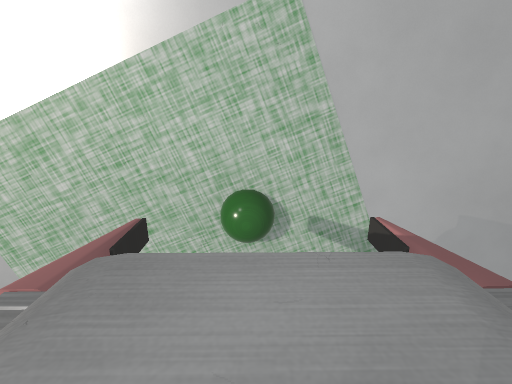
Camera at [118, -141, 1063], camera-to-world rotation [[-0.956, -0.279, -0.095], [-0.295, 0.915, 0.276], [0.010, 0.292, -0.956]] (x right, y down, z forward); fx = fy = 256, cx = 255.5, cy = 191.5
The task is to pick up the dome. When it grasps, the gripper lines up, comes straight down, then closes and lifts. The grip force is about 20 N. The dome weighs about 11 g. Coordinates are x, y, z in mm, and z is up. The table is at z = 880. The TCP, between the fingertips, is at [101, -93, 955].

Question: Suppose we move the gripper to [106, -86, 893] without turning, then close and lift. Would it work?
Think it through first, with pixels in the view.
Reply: Open fingertips: [174, 198] and [318, 198]
Their height above the table: 13 mm
Way in: clear.
The fingers overlap it by 4 mm from their tips.
They meet a corner or a slope.
That's too steep for friction to hold.
Answer: No

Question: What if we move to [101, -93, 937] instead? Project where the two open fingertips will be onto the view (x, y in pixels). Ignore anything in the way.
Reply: [161, 214] and [353, 213]

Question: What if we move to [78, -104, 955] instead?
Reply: [202, 221] and [423, 220]

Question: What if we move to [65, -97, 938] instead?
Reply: [228, 227] and [418, 226]
